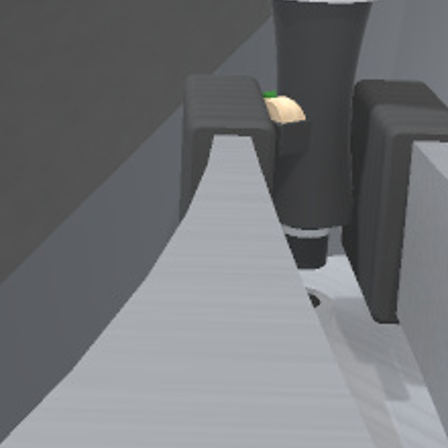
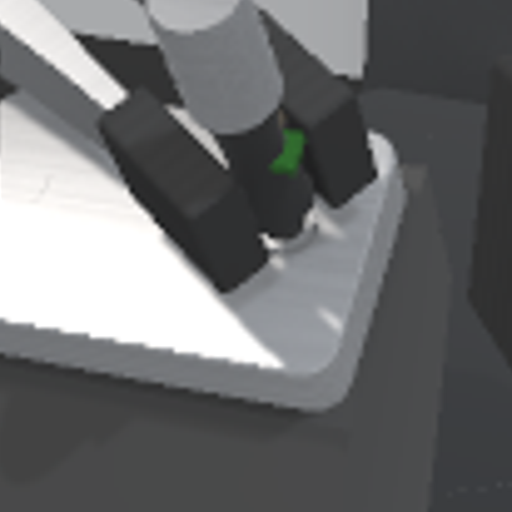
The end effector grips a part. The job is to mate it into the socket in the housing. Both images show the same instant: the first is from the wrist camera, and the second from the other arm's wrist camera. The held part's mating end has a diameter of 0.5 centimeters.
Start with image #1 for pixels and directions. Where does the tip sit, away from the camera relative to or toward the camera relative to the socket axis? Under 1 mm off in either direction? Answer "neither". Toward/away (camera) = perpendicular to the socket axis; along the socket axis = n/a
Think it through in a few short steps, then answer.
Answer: Image #1: tip at (302, 261), socket at (294, 300)
Image #2: tip at (283, 222), socket at (284, 223)
Let g be the gap along the axis, d the offset away from image #1's camera, and s the offset to the right in image #1
s ≈ 0.6 mm
In image #1 it looks 4.1 mm out along the axis: 0.92 g + 0.38 d = 4.1
In image #2 it looks 0.1 mm out along the axis: 0.56 g - 0.8 d - 0.19 s = 0.1
Solving: g = 3.5 mm, d = 2.2 mm
Final answer: away
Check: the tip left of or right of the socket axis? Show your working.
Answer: Tip at (302, 261), socket at (294, 300)
Gap along the axis ≈ 3.5 mm
Pushed straight in, it lands at (300, 292)
Its miss has a component of 5.8 px right
Scale that way ≈ 9.59 px/mm
Offset = 5.8 / 9.59 = 0.6 mm
Final answer: right
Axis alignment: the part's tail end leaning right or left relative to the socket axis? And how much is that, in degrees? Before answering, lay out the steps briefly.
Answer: Tip at (302, 261)
20 mm back along its center line: (315, 74)
If it were straight, that would be at (314, 74)
The difference has a component of 1.2 px right
At about 10.07 px/mm, that's 1.2 / 10.07 = 0.1 mm
Its tail end leans asin(0.1 / 20) = 0° that way
Final answer: 0°
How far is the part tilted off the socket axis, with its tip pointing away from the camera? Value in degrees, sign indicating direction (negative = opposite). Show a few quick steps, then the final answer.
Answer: If it were straight, the part would be seen about 69° from end-on
It's seen about 69° from end-on
Its tail end leans 69 - 69 = 0°
Final answer: 0
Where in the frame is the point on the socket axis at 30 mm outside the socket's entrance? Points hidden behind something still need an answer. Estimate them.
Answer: (312, 13)
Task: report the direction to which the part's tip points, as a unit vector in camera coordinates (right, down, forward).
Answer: [-0.03, 0.96, 0.29]
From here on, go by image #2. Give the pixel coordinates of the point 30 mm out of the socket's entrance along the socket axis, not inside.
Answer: (233, 84)
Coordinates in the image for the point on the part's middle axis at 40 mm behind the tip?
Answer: (208, 27)
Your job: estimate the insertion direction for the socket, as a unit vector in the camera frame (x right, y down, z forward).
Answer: [0.32, 0.54, 0.78]
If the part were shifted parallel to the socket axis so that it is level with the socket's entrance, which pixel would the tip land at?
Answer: (288, 236)
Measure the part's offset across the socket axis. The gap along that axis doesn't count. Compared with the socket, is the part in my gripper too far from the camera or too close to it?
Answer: It's too close to the camera.
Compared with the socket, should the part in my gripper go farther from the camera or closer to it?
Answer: It should go farther from the camera.
